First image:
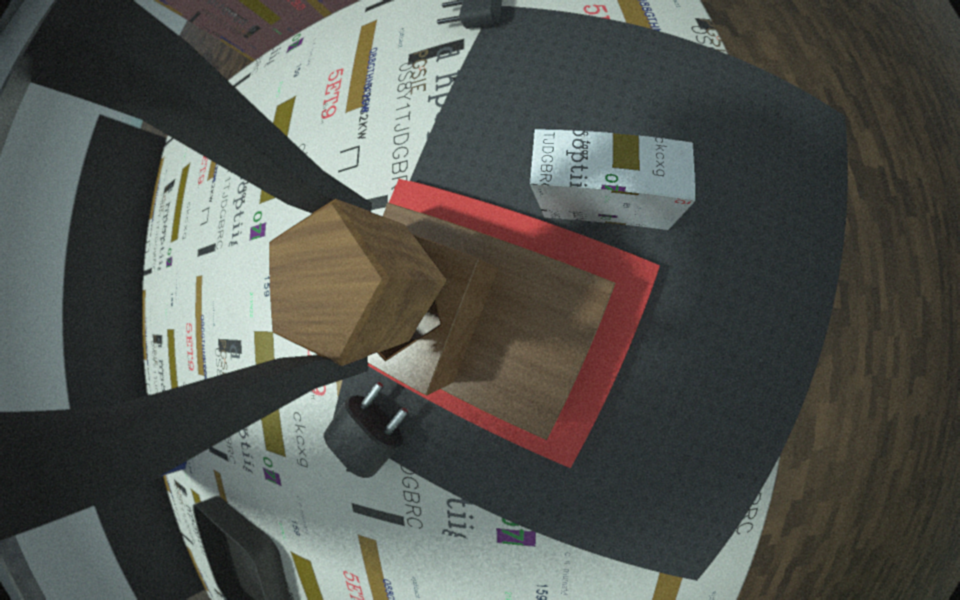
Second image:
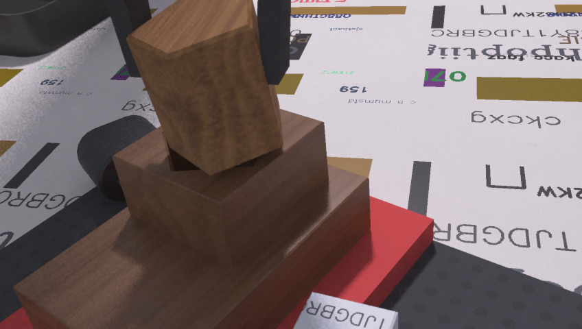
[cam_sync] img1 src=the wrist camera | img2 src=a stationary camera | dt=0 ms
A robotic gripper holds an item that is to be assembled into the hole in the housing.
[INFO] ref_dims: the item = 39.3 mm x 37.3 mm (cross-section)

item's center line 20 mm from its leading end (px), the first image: (360,283)
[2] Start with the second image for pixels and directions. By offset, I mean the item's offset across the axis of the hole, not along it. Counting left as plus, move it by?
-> 4.2 mm
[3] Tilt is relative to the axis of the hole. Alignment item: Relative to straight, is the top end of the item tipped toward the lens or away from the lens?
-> The top end is tipped 2° toward the lens.
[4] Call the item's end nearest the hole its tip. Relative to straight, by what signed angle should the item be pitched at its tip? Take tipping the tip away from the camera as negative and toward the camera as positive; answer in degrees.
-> +2°
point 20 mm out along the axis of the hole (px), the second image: (208,84)
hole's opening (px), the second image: (219,138)
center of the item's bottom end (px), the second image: (232,137)
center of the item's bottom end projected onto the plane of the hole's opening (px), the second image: (233,142)
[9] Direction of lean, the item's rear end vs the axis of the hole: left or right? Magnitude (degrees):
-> 6° left
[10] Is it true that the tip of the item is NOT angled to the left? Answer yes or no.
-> yes
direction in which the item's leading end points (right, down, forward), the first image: [0.22, -0.04, 0.98]
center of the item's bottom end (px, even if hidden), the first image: (391,283)
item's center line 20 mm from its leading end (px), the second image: (215,84)
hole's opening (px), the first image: (388,300)
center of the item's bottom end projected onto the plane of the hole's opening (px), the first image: (394,283)
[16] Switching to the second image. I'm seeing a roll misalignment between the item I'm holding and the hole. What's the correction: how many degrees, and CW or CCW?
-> 23° CW
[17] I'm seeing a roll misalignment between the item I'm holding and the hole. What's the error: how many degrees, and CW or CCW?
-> 23° CCW
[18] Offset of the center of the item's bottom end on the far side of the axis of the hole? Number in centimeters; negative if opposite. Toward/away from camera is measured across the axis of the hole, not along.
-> -0.45
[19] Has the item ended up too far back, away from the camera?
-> No
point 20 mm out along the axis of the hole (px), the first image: (354,297)
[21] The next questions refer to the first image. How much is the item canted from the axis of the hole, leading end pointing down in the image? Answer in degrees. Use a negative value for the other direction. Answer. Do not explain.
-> -4
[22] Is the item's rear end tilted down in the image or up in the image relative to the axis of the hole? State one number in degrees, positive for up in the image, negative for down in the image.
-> -4
